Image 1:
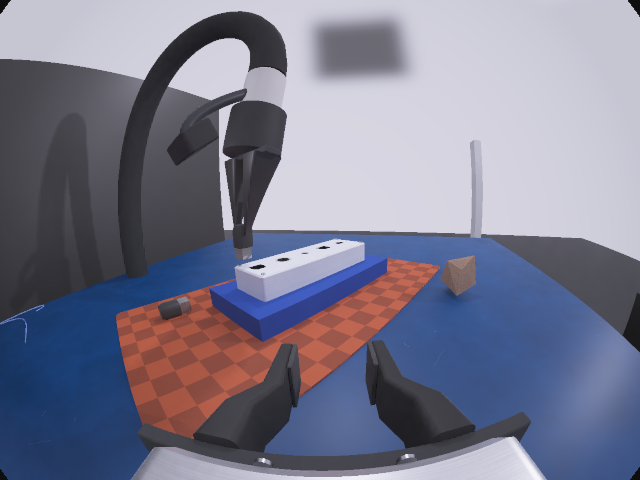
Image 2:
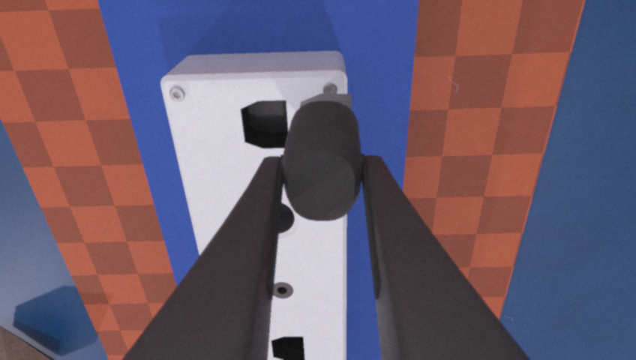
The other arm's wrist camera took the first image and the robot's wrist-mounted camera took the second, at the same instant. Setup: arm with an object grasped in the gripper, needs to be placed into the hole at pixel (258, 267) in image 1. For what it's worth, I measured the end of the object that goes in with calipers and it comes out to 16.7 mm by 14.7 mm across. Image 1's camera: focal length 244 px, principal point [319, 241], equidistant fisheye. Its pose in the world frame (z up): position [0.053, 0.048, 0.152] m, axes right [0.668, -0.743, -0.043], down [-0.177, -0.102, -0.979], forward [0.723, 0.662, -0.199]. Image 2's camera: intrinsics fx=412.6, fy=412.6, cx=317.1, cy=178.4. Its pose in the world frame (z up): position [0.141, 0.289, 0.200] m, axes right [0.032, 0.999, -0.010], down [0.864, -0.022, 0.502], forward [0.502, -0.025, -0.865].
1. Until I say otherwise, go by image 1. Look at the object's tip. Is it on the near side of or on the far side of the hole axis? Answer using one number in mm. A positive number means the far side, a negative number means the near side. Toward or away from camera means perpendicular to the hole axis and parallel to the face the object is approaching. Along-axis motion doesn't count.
15

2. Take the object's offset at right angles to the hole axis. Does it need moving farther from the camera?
No.

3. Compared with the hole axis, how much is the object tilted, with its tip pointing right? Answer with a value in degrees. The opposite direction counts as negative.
-2

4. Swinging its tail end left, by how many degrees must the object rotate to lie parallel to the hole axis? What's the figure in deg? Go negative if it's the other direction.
2
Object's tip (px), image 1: [244, 257]
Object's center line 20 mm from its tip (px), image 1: [243, 240]
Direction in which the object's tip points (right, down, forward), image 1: [0.01, 0.98, 0.21]
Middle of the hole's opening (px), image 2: [265, 125]
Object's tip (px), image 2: [325, 119]
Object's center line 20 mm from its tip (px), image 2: [323, 150]
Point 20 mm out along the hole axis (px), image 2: [256, 152]
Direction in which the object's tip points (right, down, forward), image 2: [0.04, -0.52, 0.85]
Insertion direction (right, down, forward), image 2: [0.01, -0.50, 0.86]
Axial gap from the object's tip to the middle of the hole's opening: 8 mm
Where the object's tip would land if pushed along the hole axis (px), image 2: [325, 109]
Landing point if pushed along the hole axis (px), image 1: [245, 264]
